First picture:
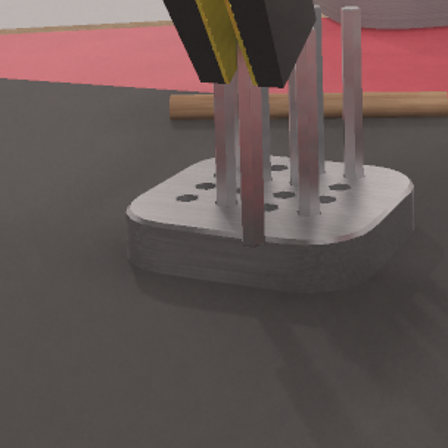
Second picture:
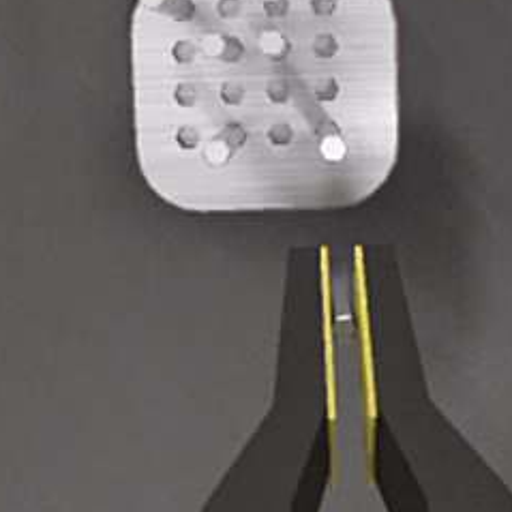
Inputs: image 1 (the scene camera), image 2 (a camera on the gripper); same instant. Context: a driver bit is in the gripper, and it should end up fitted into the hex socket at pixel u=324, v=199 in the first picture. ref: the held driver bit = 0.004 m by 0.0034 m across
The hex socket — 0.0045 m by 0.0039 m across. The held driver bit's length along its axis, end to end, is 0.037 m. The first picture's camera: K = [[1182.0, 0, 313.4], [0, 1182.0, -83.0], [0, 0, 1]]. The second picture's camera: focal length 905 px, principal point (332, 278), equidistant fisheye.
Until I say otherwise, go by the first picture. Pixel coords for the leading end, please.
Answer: (253, 243)

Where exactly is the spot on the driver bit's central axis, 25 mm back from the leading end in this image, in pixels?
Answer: (249, 82)

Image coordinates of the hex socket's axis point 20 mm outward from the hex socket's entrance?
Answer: (322, 88)

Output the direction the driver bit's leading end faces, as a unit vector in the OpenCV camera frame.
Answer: [0.02, 1.00, 0.09]

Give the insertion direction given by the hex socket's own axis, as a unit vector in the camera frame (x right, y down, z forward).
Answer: [0.02, 1.00, 0.09]

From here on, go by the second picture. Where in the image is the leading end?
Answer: (334, 267)

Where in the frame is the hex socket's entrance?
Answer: (325, 88)

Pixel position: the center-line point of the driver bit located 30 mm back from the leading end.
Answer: (341, 315)

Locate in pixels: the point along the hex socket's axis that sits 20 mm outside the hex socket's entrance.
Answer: (329, 92)

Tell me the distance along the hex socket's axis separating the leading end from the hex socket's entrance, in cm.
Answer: 0.3 cm

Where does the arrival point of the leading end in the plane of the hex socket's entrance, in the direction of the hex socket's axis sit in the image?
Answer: (334, 264)

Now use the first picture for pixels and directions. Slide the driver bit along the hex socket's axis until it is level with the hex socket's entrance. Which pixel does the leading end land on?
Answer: (253, 260)

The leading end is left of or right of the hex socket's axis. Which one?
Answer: Left

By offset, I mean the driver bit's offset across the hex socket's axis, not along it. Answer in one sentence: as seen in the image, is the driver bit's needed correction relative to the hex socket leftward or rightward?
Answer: Its needed correction is rightward.

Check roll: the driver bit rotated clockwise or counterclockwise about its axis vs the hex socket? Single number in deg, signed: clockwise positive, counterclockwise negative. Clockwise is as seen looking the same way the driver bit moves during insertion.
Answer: 0

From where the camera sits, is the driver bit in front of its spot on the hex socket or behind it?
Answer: in front

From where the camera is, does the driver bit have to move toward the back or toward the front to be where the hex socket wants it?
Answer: back
